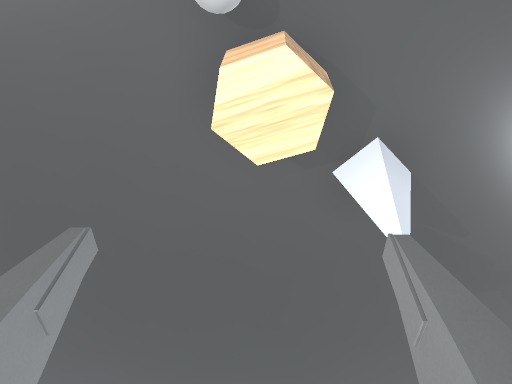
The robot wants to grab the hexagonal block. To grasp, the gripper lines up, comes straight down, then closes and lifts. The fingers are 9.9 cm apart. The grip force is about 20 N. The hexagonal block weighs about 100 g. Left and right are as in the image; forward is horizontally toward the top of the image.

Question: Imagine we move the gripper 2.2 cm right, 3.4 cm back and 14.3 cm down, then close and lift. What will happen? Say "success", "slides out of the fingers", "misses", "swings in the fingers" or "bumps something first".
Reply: slides out of the fingers

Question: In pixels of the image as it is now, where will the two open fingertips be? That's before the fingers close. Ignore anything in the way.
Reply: (215, 141) and (356, 143)
